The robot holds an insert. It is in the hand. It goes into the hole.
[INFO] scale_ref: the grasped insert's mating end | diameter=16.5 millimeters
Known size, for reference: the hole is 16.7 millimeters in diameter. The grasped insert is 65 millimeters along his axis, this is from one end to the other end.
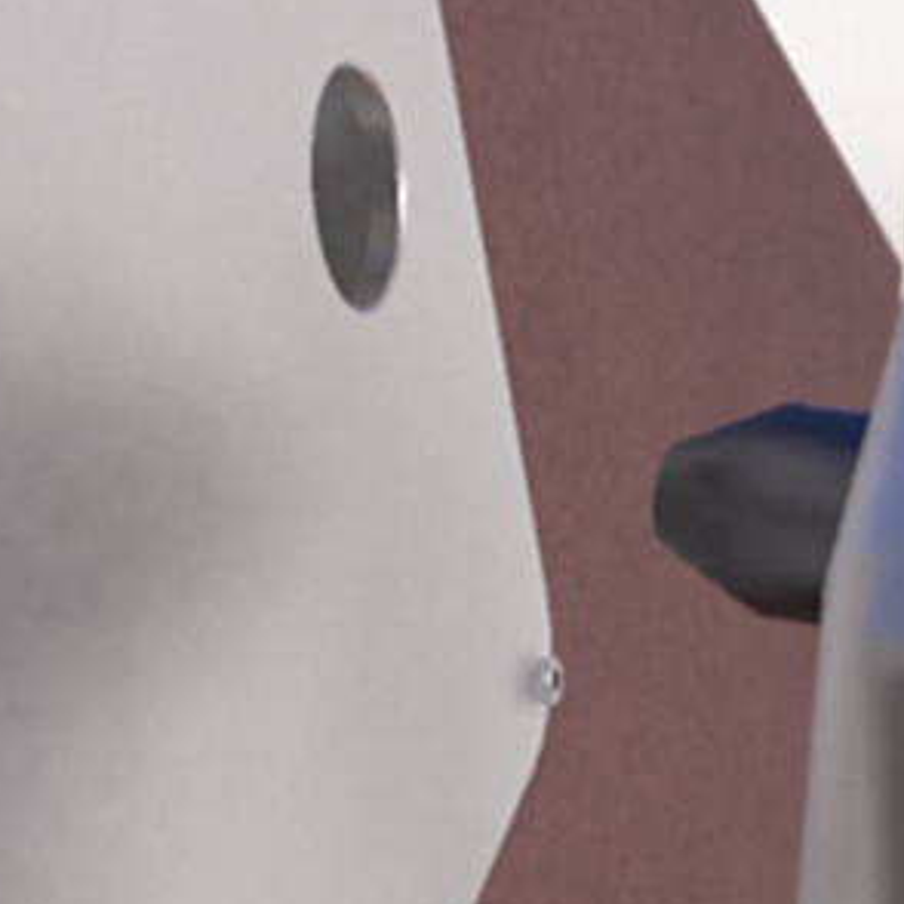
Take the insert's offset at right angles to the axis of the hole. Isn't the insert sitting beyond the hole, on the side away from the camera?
Yes
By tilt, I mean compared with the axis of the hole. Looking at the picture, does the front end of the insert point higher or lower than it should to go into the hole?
higher
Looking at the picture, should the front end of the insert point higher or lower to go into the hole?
lower
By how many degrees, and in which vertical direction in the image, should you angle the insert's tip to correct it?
8° down
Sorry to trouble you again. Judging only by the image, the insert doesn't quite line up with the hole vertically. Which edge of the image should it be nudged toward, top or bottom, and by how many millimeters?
Top, 22 mm
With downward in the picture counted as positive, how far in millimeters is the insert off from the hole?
+22 mm
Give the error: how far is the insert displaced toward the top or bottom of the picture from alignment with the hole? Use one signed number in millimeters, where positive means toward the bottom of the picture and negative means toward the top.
+22 mm
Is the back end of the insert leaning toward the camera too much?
Yes
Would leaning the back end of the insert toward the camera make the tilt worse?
Yes
